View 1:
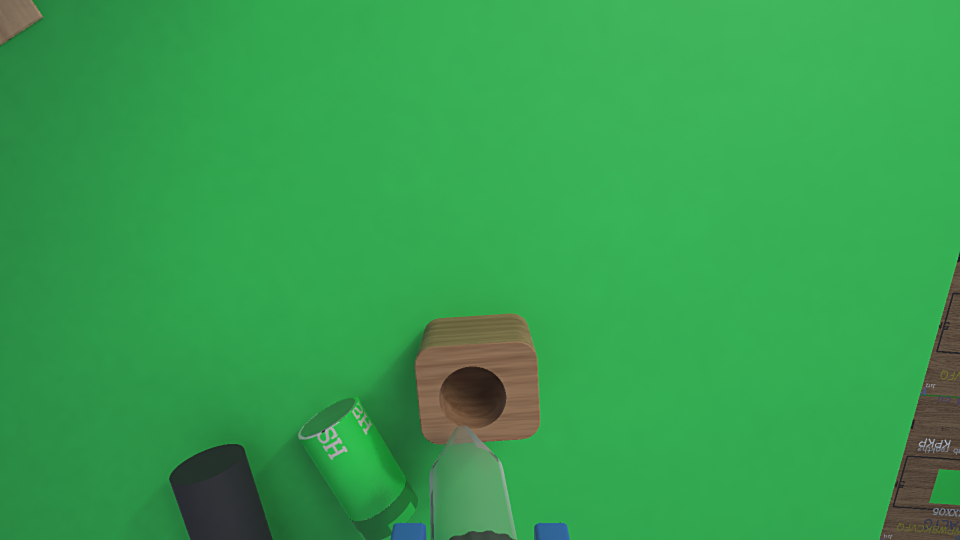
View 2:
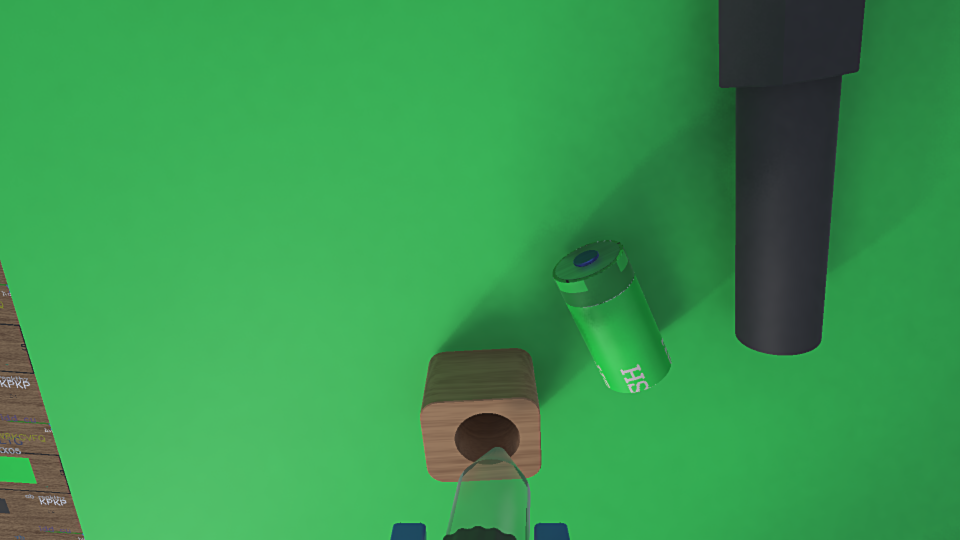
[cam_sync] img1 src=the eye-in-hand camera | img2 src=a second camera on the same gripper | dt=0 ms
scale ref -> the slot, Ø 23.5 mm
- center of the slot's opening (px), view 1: x=472, y=398
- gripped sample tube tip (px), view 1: x=461, y=432
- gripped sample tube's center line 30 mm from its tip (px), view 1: x=469, y=504
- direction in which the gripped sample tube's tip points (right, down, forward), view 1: [-0.10, -0.38, 0.92]
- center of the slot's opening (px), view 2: x=487, y=439
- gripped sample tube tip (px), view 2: x=498, y=454
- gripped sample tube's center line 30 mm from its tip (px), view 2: x=490, y=516
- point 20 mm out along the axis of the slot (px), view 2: x=487, y=482
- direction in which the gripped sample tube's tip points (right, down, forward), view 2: [0.10, -0.23, 0.97]
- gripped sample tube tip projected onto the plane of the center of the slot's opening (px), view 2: x=497, y=427
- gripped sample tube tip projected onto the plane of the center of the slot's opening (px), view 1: x=463, y=412
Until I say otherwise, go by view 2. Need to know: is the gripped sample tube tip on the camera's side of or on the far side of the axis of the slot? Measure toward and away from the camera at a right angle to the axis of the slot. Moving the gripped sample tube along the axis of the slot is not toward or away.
camera's side
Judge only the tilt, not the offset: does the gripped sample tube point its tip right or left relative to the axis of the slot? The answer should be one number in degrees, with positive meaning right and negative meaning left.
5
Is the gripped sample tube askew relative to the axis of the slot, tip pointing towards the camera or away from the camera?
away
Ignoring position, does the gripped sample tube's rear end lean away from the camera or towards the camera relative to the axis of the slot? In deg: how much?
towards, 10°
